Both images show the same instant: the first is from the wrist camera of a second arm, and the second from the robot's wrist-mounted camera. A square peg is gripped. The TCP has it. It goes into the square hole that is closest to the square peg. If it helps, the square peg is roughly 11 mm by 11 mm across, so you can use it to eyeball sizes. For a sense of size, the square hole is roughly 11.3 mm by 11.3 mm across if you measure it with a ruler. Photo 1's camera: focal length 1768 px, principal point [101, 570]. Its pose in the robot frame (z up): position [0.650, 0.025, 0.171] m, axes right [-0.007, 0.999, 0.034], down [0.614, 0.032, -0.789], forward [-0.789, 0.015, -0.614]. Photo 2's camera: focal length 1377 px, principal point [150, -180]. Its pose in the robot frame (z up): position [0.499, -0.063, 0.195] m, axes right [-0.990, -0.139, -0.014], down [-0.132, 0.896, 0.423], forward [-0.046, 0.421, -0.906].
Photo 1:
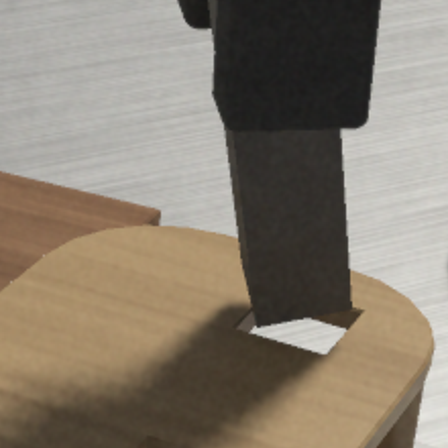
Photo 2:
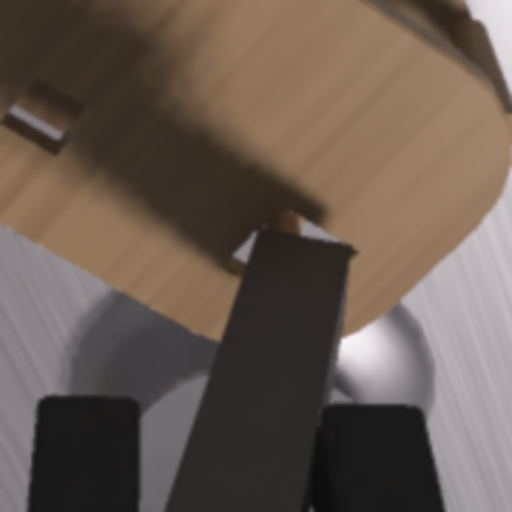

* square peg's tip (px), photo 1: [295, 286]
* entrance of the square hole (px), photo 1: [299, 318]
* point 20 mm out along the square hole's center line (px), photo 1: [318, 159]
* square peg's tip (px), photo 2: [300, 278]
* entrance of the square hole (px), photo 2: [289, 259]
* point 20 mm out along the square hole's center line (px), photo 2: [304, 393]
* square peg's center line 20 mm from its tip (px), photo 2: [275, 379]
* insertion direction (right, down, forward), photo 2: [0.01, -0.42, 0.91]
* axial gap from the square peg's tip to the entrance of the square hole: 3.8 mm
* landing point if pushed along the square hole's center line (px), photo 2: [297, 255]
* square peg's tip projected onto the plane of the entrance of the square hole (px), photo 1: [292, 314]

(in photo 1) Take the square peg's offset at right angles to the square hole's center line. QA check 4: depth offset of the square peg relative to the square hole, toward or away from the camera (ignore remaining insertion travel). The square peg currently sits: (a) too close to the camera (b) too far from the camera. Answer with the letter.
b

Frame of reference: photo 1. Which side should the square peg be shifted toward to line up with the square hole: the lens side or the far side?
the lens side

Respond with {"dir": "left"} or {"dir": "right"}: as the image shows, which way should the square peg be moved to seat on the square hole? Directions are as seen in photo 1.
{"dir": "right"}

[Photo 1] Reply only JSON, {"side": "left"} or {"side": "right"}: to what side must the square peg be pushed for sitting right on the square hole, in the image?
{"side": "right"}

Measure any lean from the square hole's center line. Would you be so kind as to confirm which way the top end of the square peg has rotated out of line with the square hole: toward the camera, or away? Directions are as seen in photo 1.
Toward

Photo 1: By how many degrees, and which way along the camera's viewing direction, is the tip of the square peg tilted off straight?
16.0° away from the camera

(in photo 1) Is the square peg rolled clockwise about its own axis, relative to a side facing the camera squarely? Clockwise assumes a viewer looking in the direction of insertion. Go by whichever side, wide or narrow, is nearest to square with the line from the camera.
no

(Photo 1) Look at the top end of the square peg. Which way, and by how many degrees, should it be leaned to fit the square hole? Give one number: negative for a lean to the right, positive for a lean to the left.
-8.7°

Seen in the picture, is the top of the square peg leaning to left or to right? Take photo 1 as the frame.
left

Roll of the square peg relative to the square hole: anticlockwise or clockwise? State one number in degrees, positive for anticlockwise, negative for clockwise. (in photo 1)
33.8

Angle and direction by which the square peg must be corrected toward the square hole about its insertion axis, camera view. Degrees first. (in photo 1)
33.8° clockwise
